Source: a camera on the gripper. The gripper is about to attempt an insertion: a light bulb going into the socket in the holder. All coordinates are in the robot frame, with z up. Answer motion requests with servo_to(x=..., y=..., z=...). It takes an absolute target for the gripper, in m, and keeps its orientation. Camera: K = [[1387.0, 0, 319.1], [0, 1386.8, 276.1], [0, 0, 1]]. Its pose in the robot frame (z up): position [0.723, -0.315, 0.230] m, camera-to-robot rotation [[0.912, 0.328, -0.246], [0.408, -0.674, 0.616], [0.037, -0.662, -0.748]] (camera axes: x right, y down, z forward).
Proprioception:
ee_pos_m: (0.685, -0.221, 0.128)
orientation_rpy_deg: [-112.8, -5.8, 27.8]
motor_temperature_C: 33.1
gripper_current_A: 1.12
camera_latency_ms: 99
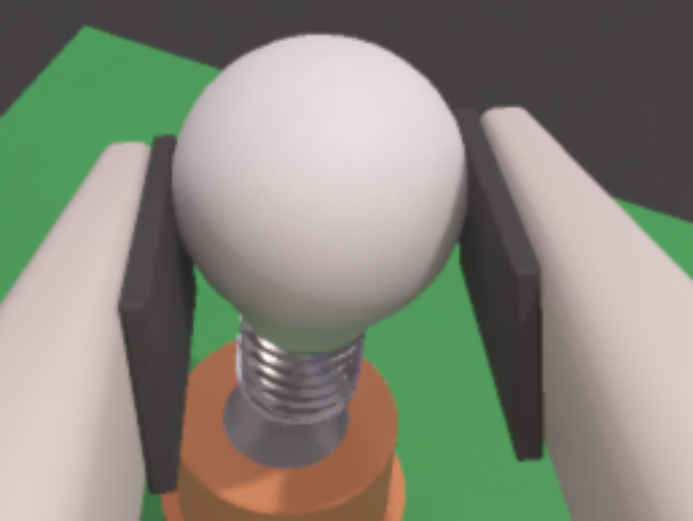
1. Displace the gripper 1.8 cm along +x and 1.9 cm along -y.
servo_to(x=0.703, y=-0.240, z=0.128)
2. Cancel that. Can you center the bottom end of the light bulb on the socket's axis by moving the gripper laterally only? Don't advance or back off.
servo_to(x=0.684, y=-0.222, z=0.128)
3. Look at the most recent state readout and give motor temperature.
33.1 C
